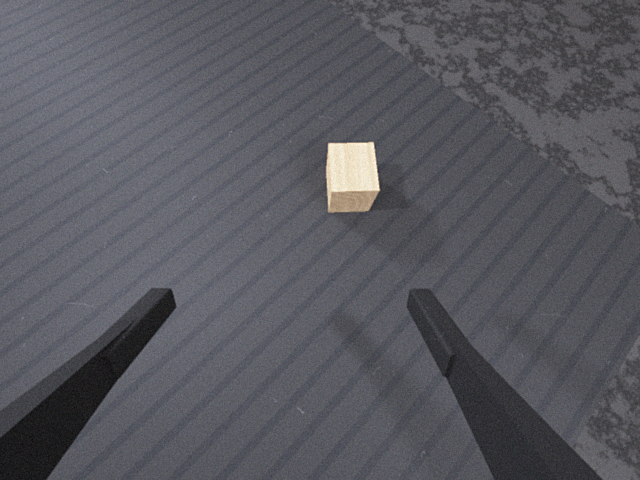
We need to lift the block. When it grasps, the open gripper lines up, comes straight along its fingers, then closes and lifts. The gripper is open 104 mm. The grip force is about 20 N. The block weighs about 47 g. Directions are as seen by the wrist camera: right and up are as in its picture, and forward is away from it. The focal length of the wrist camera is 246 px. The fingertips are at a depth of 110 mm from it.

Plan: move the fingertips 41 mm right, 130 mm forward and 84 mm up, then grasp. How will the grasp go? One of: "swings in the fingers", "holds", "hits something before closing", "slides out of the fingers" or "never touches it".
holds

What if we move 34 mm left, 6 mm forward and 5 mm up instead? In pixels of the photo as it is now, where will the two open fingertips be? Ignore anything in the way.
(110, 283) and (332, 284)

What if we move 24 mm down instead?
(175, 352) and (407, 351)
